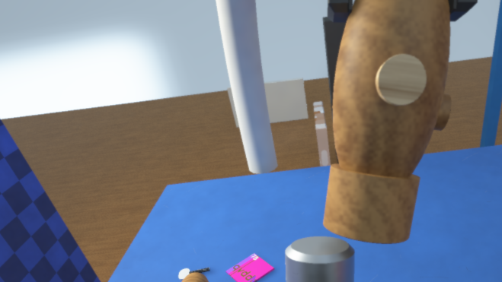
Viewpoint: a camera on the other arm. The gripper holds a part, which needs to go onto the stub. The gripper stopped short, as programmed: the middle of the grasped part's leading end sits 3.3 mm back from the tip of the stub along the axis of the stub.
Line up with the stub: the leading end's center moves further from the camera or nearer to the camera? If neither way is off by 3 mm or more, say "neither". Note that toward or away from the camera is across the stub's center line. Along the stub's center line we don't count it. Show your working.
Leading end at (365, 229), stub at (319, 245)
Gap along the axis ≈ 3.3 mm
Pushed straight on, it lands at (365, 238)
Its miss has a component of 7.8 px further from the camera
Scale that way ≈ 0.88 px/mm
Offset = 7.8 / 0.88 = 8.9 mm
So: nearer
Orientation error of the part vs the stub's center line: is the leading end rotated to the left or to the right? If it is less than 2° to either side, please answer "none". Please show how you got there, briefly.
Leading end at (365, 229)
50 mm back along its center line: (387, 88)
If it were straight, that would be at (369, 87)
The difference has a component of 18.8 px to the right
At about 2.99 px/mm, that's 18.8 / 2.99 = 6.3 mm
Its tail end leans asin(6.3 / 50) = 7° that way, so its leading end points to the left
So: left
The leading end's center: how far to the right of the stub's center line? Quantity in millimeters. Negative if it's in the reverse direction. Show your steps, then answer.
Leading end at (365, 229), stub at (319, 245)
Gap along the axis ≈ 3.3 mm
Pushed straight on, it lands at (365, 238)
Its miss has a component of 45.4 px to the right
Scale that way ≈ 2.8 px/mm
Offset = 45.4 / 2.8 = 16.2 mm
So: +16.2
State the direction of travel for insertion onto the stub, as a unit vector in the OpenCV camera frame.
[0.00, 0.98, 0.21]
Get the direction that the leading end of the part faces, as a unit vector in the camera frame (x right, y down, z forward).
[-0.12, 0.97, 0.21]
